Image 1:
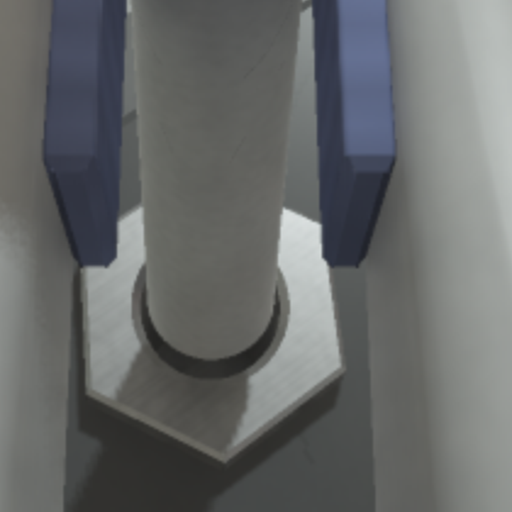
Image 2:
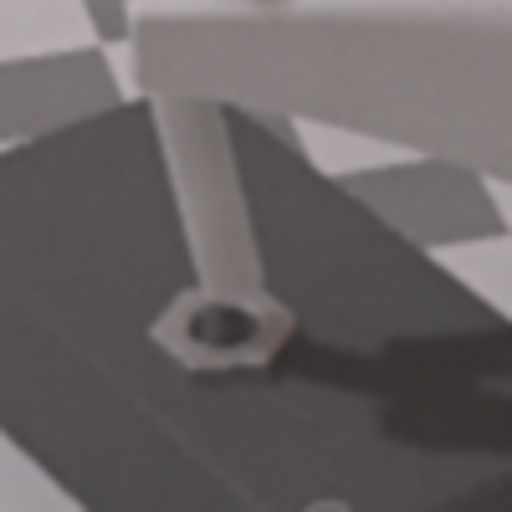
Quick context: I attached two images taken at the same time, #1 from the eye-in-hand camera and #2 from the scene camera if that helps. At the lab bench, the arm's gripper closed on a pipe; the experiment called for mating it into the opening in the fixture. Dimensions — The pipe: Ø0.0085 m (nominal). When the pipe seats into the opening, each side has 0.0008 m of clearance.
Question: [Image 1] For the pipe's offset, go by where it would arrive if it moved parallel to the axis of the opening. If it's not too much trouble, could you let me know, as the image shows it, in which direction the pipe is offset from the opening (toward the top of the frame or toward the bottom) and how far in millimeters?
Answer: Toward the bottom of the frame, 1.4 mm
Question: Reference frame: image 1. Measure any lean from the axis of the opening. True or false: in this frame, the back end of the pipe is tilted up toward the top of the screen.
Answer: True
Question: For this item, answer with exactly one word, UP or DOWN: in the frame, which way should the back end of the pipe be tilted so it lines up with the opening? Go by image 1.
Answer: DOWN
